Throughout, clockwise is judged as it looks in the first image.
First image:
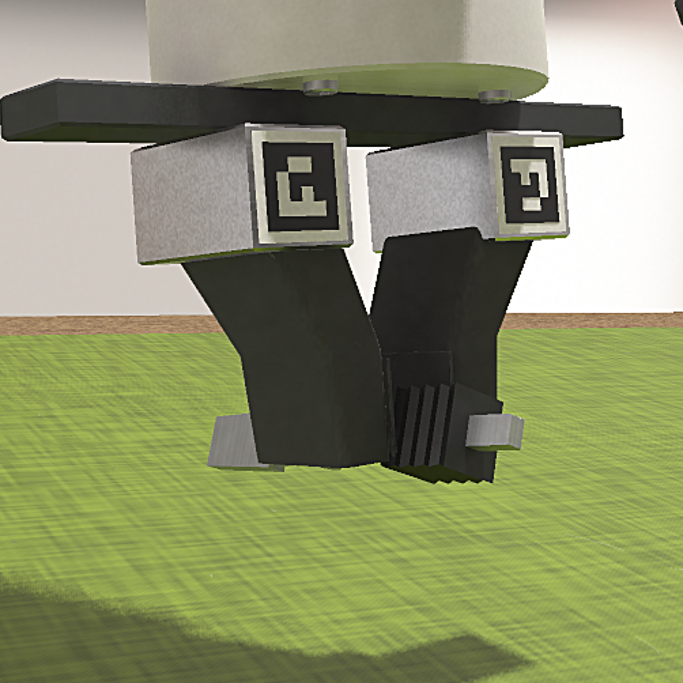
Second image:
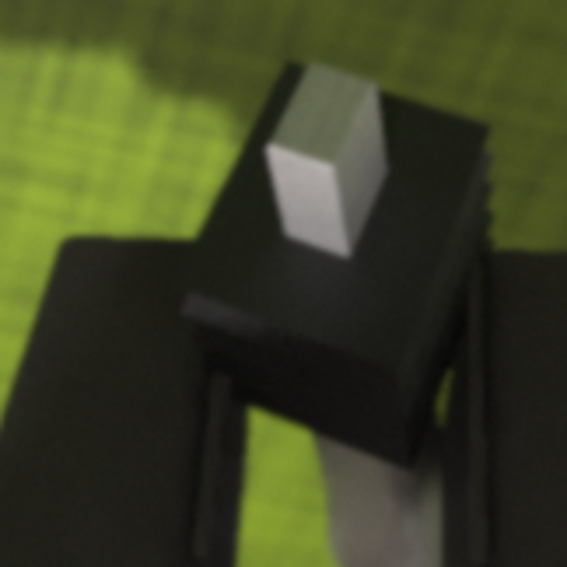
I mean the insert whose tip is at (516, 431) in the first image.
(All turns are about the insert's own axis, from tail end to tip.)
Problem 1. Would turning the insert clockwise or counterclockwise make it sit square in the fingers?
counterclockwise
